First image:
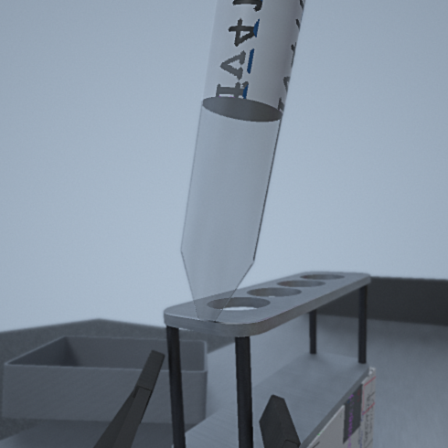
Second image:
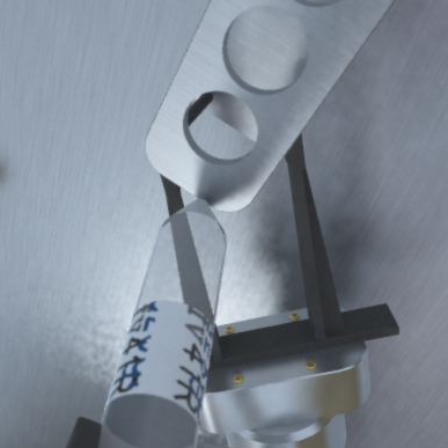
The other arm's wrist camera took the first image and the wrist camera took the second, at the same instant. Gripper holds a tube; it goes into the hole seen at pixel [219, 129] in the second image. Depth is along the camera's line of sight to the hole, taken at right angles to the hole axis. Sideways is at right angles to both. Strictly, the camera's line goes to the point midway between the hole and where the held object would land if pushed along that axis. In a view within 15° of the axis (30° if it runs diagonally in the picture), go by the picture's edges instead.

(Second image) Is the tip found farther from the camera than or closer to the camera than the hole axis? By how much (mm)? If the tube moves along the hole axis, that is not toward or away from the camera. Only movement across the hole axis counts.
27.9 mm farther

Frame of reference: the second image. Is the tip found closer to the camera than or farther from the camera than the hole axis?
farther

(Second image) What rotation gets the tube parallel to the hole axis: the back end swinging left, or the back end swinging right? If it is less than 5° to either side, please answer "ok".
left
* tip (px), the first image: (206, 318)
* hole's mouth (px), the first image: (238, 302)
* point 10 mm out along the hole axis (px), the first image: (237, 277)
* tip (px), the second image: (200, 205)
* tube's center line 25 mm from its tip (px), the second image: (190, 248)
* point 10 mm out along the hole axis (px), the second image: (208, 142)
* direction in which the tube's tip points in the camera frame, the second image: [0.20, -0.65, 0.73]
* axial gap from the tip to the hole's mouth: 0.8 mm
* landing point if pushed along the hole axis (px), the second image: (200, 204)
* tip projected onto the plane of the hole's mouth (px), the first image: (206, 321)
